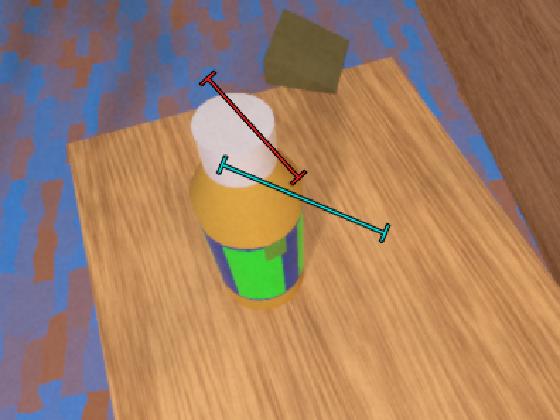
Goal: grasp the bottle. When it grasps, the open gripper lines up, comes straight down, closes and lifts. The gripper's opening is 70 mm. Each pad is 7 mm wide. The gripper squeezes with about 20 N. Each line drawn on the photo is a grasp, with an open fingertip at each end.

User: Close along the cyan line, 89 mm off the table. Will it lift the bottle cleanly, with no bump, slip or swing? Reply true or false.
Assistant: false
